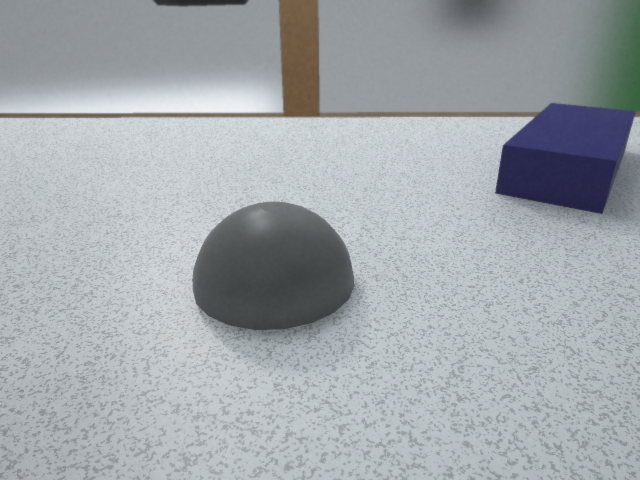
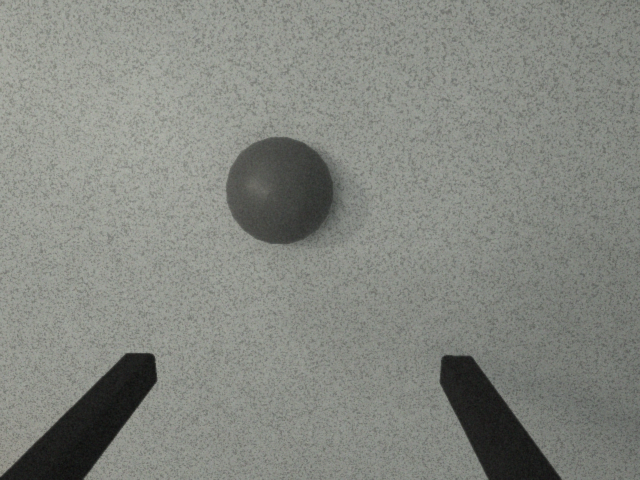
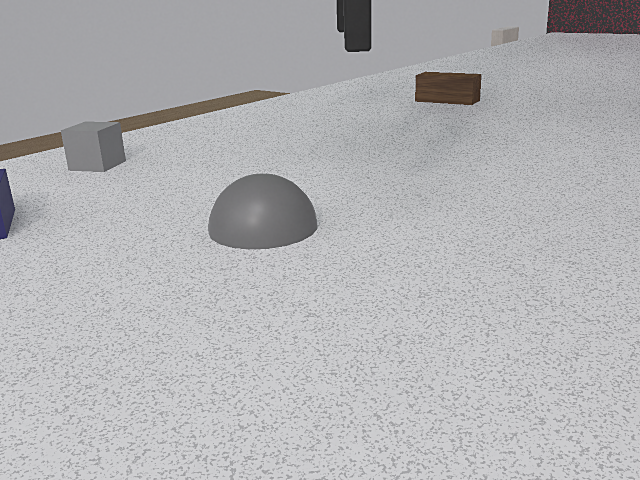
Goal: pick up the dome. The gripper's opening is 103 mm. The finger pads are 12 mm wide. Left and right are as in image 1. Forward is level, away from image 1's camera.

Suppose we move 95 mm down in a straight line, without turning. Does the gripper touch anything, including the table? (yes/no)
no
